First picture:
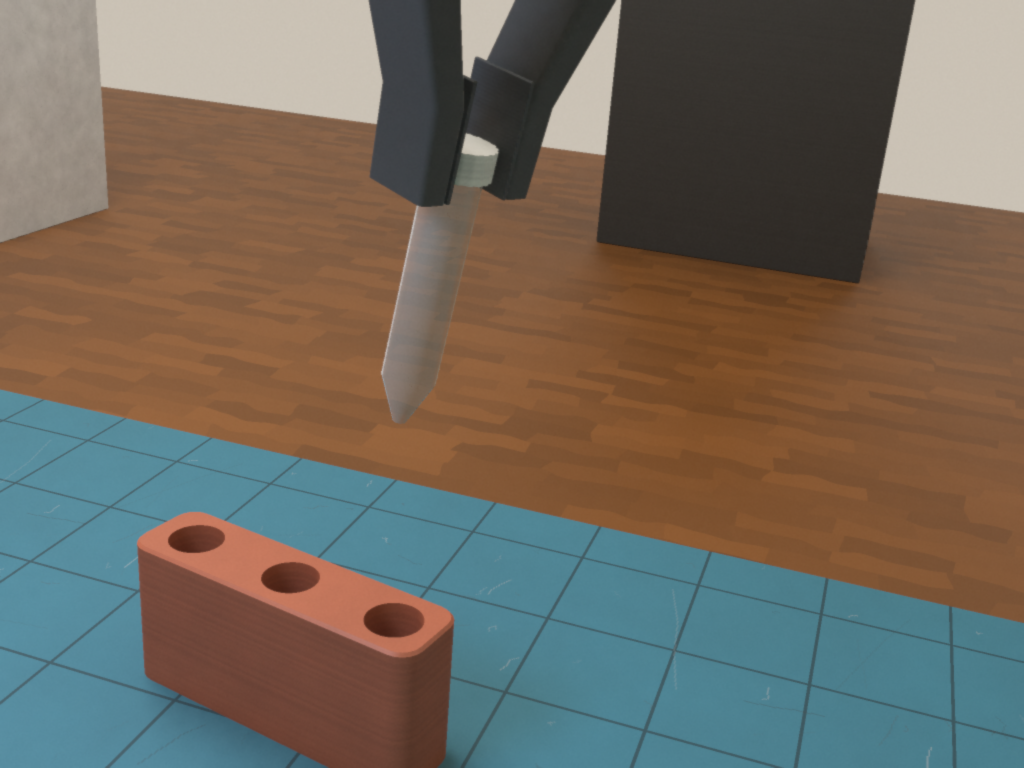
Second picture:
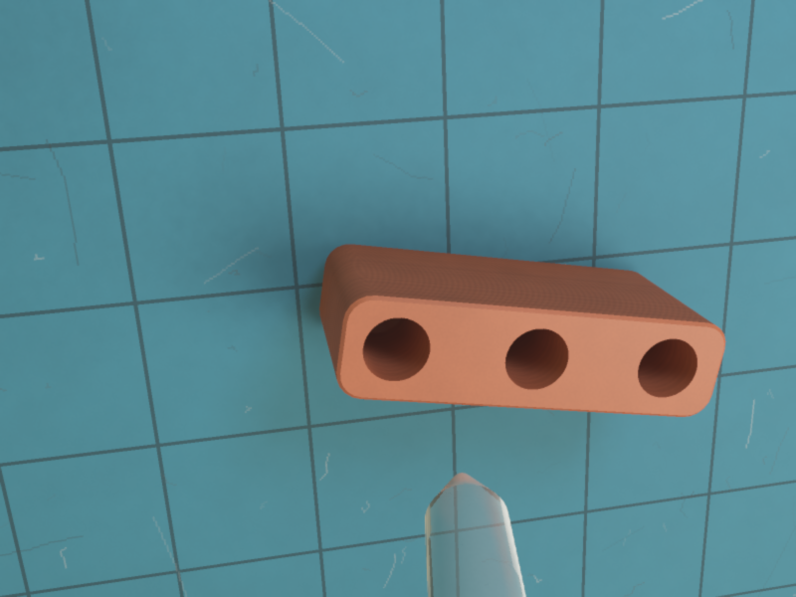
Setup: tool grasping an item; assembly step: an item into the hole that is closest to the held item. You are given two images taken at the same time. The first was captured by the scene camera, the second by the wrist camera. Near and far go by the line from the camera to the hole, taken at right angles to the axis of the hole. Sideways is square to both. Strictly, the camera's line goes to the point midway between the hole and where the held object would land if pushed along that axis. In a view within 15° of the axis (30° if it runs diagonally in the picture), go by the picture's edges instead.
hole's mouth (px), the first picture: [394, 619]
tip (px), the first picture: [399, 420]
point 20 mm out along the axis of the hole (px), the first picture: [396, 569]
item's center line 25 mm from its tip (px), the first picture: [414, 351]
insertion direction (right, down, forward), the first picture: [-0.07, 0.92, 0.38]
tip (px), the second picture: [461, 481]
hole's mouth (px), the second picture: [396, 349]
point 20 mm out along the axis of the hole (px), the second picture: [409, 376]
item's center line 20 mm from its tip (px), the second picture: [468, 533]
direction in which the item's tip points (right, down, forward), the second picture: [0.01, -0.32, 0.95]
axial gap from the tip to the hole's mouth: 74.2 mm
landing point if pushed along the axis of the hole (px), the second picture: [402, 354]
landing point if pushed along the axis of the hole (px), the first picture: [391, 616]

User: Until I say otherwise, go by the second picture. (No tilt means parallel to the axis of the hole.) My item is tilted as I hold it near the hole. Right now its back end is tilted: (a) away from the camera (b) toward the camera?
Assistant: b

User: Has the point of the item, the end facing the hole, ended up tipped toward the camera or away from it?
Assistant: Away from it

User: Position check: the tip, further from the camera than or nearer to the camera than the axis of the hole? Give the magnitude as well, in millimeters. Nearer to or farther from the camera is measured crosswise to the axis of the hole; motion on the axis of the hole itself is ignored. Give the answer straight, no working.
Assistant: further, 2.1 mm

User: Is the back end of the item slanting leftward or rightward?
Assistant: It slants leftward.

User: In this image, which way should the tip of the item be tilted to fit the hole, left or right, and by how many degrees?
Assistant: Left, 9 degrees
